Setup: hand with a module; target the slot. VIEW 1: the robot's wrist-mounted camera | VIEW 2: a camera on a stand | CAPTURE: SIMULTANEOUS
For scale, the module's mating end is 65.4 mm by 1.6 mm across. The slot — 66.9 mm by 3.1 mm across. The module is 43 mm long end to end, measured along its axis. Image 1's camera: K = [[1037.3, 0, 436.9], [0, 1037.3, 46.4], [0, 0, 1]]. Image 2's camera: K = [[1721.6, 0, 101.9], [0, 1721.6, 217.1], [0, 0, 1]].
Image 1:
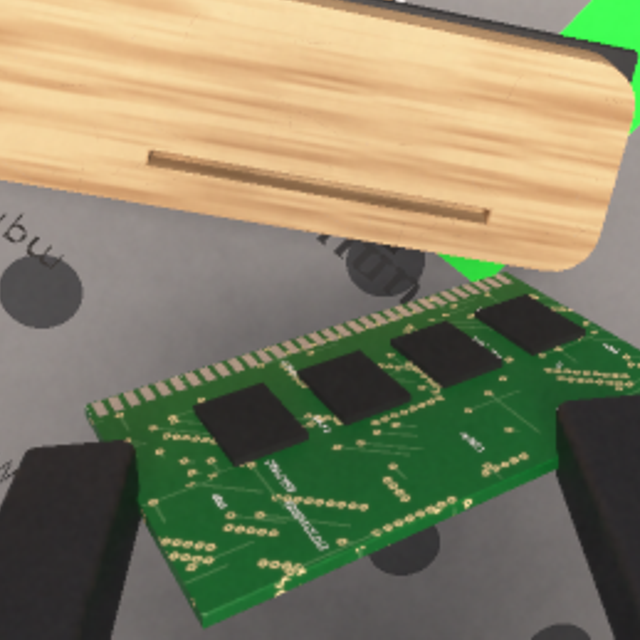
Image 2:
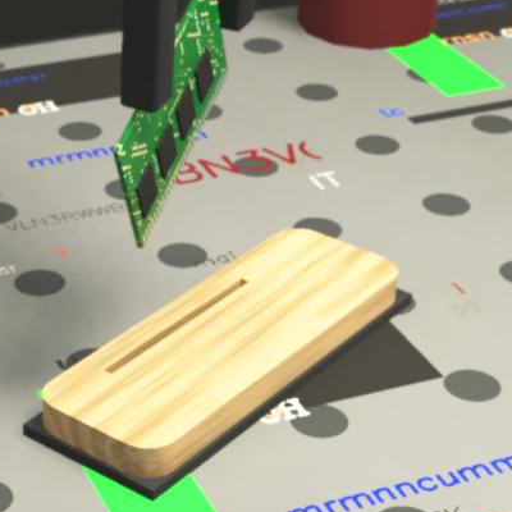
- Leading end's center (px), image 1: (318, 335)
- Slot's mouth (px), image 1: (322, 189)
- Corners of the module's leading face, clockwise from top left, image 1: (93, 401), (498, 273), (499, 282), (94, 412)
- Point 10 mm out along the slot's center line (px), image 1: (322, 209)
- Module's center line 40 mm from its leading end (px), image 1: (478, 478)
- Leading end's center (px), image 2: (184, 157)
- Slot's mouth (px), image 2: (179, 323)
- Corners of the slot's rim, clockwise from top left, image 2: (103, 369), (241, 277), (249, 280), (111, 373)
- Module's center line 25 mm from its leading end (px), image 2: (172, 101)
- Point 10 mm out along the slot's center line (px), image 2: (179, 294)
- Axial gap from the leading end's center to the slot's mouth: 55 mm
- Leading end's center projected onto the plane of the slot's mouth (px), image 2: (180, 322)
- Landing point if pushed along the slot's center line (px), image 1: (320, 188)

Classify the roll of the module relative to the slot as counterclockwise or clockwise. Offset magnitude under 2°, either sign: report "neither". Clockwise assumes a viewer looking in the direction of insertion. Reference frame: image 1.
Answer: Counterclockwise

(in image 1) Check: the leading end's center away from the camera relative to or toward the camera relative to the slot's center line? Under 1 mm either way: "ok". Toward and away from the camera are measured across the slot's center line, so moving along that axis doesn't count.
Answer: ok

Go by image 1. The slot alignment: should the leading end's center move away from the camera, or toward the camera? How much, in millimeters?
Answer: 0 mm

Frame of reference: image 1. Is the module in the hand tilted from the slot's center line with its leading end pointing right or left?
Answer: Left

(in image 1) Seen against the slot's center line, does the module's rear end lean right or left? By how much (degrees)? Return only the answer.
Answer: Right, 26°

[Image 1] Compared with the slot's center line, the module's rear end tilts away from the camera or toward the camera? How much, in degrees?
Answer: Toward, 4°

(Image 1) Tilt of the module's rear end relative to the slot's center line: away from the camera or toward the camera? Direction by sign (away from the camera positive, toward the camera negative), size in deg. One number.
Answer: -4

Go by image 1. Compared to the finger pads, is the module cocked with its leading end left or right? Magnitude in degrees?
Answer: Left, 26°

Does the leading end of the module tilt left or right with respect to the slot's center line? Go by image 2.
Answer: Right
